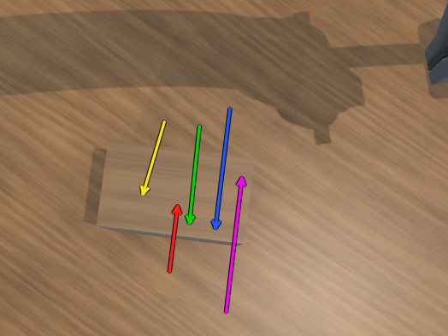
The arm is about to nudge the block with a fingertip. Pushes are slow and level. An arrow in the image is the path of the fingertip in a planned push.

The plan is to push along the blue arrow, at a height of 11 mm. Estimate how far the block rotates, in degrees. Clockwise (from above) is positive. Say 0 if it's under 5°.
58

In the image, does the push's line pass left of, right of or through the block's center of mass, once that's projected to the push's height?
Right of it

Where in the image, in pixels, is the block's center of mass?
(177, 197)

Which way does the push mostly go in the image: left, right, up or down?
down

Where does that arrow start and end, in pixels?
From (229, 108) to (215, 228)
